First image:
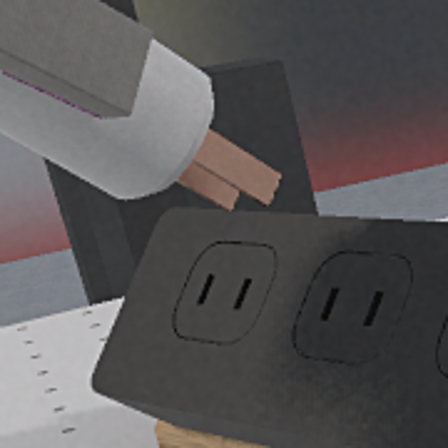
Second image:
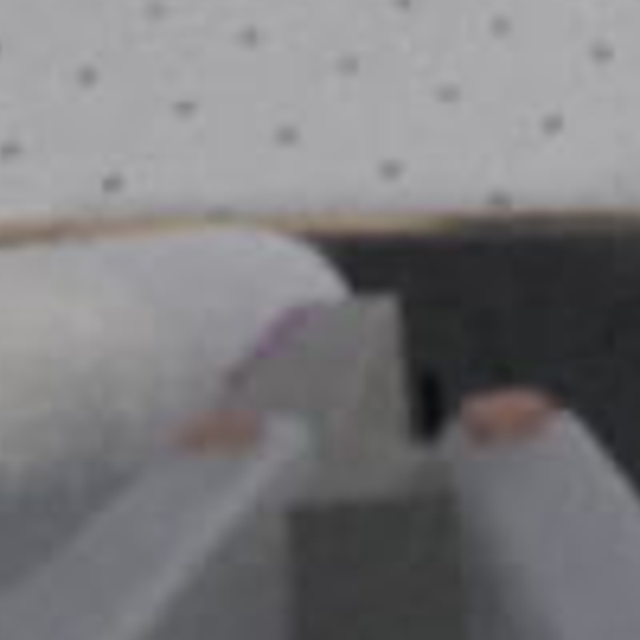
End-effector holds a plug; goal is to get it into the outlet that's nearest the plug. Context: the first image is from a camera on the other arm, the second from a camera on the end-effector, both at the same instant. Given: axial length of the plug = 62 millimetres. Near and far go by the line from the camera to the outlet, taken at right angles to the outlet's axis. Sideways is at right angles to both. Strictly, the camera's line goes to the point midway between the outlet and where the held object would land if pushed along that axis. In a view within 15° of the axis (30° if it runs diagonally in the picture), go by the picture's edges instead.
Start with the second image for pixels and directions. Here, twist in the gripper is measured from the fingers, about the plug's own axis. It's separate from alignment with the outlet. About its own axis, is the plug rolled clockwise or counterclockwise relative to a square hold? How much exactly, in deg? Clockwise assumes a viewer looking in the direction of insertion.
1° clockwise

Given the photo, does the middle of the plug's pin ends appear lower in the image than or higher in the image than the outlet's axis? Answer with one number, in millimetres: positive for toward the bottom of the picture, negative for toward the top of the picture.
-10.3

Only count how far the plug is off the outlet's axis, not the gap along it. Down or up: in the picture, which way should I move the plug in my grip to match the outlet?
down

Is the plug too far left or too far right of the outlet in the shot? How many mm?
Left, 5.2 mm

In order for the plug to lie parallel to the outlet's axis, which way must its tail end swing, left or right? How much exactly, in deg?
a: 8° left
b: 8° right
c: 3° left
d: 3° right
b

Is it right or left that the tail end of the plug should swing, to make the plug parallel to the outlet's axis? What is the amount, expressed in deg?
8° right

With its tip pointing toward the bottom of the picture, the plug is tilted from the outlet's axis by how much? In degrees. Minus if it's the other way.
2
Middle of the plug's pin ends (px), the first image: [255, 194]
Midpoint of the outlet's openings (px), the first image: [351, 306]
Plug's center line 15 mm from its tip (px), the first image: [184, 150]
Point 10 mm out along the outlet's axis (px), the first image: [314, 284]
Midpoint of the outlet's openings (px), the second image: [375, 404]
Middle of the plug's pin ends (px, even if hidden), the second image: [287, 343]
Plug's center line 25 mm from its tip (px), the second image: [191, 372]
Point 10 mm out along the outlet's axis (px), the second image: [362, 419]
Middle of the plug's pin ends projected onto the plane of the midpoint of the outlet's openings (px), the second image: [331, 315]
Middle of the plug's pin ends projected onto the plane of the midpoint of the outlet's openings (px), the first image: [352, 256]

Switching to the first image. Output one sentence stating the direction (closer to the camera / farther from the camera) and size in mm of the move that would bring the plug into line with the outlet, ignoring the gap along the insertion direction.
Move it 7.8 mm closer to the camera.

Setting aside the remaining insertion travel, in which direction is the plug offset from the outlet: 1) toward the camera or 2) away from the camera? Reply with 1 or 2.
2
